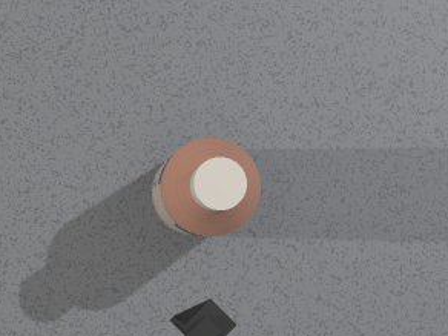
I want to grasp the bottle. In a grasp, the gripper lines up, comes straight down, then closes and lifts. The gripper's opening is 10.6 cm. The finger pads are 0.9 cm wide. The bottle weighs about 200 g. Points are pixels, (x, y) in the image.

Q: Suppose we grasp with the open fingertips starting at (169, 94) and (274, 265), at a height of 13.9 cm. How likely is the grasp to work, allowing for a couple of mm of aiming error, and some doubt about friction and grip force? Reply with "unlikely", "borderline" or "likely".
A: likely
